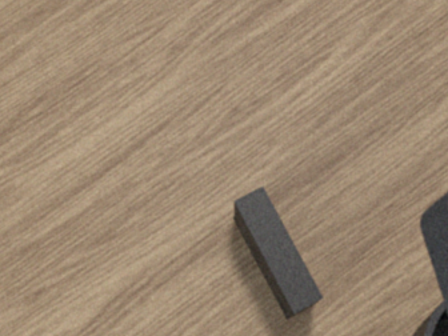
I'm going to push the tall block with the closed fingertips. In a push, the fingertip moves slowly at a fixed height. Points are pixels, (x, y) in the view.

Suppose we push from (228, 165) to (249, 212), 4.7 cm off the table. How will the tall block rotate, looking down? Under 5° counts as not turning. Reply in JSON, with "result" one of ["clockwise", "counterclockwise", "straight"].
{"result": "straight"}
